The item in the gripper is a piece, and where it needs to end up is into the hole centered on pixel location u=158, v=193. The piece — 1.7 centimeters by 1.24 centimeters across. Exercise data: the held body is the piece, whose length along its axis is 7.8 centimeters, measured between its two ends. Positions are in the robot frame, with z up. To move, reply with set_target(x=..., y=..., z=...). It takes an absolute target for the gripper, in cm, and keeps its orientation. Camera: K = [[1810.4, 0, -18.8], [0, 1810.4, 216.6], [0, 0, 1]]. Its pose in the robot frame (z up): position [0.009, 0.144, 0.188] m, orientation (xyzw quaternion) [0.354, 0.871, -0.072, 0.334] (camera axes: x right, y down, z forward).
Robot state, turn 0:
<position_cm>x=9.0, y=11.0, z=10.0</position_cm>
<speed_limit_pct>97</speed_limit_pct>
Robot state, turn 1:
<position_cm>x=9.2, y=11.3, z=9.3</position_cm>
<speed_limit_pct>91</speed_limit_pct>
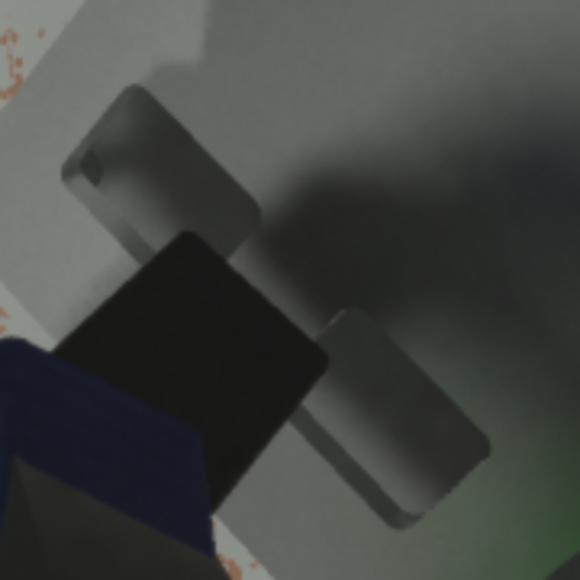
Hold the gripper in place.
set_target(x=9.2, y=11.3, z=9.3)

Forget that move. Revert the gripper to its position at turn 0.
set_target(x=9.0, y=11.0, z=10.0)

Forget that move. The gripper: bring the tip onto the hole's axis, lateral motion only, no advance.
set_target(x=9.3, y=9.8, z=9.5)
